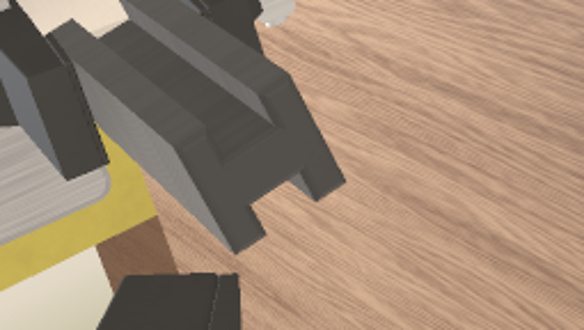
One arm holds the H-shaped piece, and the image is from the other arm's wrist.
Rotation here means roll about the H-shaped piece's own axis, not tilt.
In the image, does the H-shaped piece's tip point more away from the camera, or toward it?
toward
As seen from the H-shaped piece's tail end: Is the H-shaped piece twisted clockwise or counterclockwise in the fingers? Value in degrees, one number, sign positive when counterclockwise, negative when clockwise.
-9
